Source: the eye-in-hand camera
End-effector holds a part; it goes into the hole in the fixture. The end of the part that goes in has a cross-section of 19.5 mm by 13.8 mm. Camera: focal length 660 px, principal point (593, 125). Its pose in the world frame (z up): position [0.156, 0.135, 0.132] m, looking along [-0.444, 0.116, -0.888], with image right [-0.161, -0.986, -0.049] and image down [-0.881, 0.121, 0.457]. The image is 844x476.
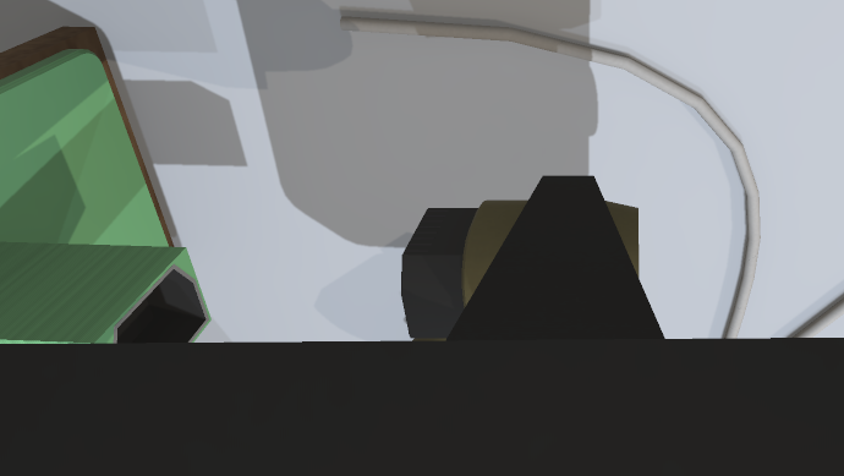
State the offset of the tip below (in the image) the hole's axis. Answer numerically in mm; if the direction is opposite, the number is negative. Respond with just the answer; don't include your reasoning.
-12
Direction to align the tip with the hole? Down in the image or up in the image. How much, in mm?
12 mm down
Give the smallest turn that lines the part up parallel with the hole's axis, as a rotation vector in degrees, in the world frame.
[1, 0, -2]
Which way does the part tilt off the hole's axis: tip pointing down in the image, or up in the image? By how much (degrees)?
1 deg down
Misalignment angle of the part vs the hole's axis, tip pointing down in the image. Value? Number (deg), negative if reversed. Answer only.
1
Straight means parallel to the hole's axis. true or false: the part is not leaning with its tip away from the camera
false
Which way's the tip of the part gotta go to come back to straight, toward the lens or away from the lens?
Toward
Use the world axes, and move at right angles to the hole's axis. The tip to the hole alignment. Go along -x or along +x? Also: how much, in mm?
8 mm -x
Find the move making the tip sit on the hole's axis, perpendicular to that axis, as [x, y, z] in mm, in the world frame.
[-8.4, 1.4, 8.2]
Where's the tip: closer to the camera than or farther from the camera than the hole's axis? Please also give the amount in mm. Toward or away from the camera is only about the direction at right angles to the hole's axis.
0 mm
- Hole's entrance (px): (160, 329)
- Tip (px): (420, 264)
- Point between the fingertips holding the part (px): (569, 255)
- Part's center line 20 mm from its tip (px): (539, 265)
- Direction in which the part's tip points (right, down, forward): [-1.00, 0.01, 0.07]
